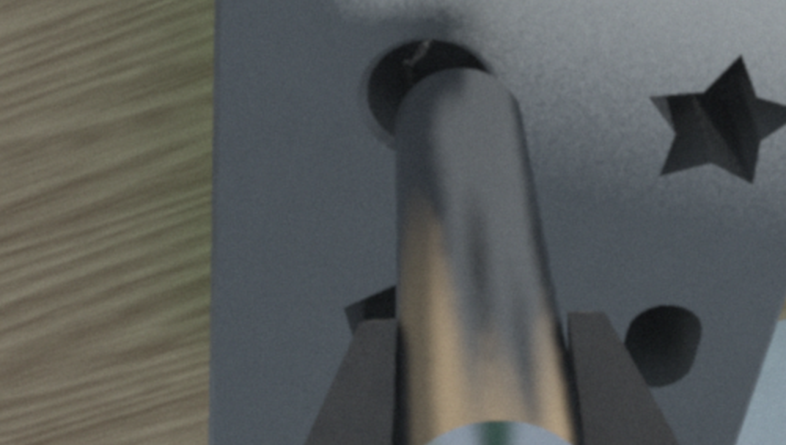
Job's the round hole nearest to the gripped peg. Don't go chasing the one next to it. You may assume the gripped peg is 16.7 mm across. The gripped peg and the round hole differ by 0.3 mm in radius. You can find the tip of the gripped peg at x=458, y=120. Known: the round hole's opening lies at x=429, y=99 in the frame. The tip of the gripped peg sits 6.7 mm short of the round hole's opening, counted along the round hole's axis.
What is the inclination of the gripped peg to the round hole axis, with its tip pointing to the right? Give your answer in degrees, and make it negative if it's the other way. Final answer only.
-1.6

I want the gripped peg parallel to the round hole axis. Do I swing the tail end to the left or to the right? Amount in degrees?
Left, 1.6°

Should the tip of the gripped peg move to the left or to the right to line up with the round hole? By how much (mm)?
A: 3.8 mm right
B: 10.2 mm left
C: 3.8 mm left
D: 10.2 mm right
C

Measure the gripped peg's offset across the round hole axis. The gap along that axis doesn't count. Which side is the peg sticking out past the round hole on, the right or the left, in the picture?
right

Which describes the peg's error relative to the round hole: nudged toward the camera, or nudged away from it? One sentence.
It's nudged toward the camera.

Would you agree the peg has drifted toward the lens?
Yes

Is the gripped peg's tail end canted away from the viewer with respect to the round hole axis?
No
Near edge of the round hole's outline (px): x=428, y=44
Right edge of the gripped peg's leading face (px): x=506, y=119
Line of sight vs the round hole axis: 32.4°
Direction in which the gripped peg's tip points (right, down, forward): [-0.04, -0.47, 0.88]
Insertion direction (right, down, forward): [-0.01, -0.58, 0.82]
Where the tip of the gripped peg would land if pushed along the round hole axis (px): x=457, y=93
